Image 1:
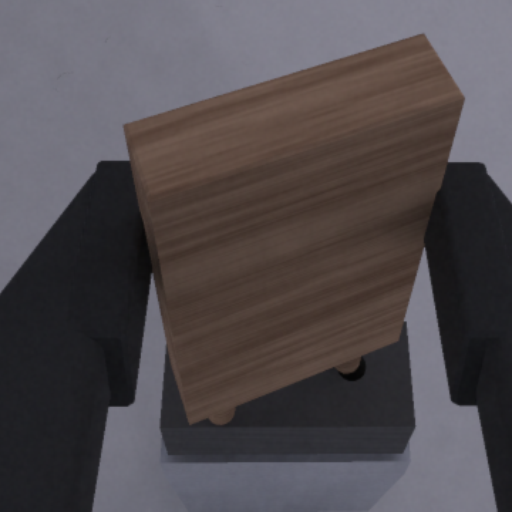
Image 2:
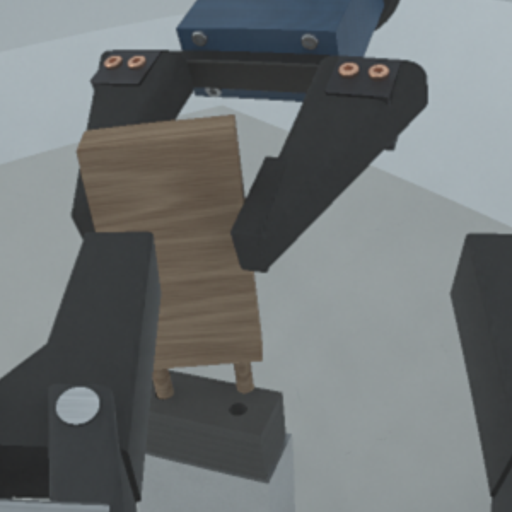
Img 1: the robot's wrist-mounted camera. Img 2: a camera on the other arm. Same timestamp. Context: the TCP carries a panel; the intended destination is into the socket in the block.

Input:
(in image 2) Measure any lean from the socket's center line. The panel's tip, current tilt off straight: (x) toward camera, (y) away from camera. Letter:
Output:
y
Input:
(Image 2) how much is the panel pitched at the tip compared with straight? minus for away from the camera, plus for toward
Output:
-2.5°
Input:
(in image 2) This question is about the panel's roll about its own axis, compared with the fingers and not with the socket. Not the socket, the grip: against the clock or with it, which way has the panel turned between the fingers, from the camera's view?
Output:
against
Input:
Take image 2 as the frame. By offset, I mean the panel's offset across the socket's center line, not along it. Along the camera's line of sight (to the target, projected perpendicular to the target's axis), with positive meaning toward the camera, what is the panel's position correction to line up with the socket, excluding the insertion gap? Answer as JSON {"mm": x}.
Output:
{"mm": 3}
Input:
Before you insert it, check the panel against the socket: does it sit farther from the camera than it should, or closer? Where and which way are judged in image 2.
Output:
Farther
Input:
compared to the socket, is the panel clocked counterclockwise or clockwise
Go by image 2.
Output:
counterclockwise
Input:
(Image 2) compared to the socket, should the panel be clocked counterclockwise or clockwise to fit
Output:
clockwise
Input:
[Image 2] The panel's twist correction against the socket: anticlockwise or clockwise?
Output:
The twist correction is clockwise.
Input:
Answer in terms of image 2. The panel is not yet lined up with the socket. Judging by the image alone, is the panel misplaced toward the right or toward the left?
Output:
Toward the right
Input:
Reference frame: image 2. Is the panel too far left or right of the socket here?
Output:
right
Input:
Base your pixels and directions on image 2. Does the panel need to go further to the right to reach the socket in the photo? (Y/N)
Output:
N
